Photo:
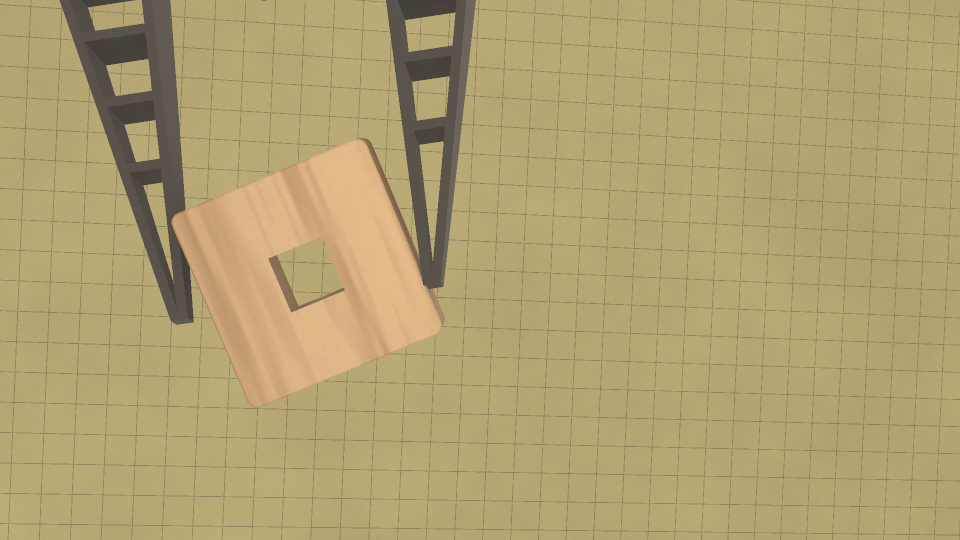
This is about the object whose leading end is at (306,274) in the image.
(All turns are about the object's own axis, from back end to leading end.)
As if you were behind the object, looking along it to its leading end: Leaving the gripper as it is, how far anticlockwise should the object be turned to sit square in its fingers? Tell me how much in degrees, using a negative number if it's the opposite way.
14.3
